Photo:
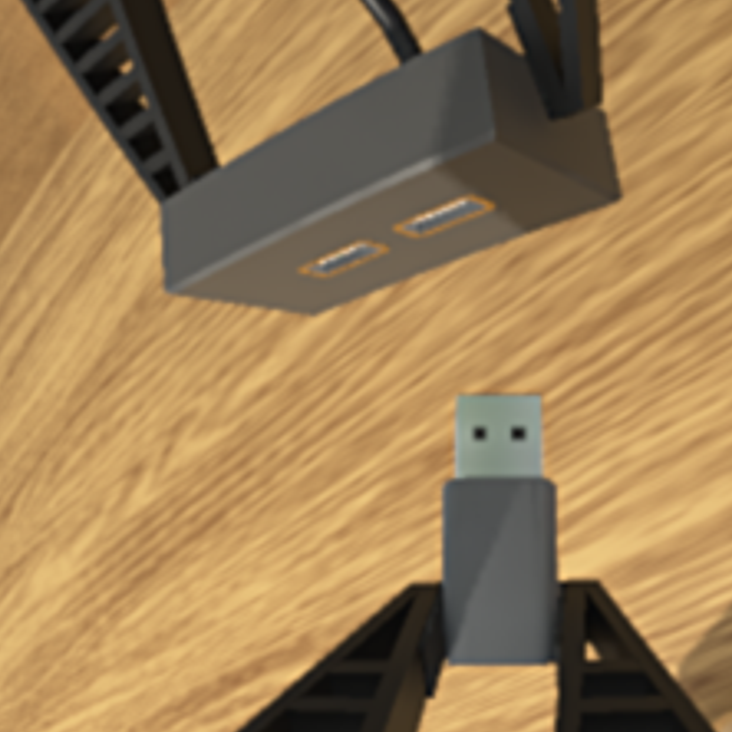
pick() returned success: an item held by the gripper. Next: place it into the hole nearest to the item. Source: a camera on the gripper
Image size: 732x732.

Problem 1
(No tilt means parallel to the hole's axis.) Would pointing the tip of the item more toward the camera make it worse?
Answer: No
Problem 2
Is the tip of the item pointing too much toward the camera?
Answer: No
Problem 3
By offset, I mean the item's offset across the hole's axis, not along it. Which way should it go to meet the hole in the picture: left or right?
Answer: Left
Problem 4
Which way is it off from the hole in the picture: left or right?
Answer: Right
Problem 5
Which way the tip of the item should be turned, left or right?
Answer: It should be turned to the left.
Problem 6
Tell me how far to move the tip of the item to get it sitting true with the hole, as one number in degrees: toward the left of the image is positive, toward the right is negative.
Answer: 9°
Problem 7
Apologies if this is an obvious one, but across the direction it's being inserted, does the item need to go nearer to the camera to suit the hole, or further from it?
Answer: nearer
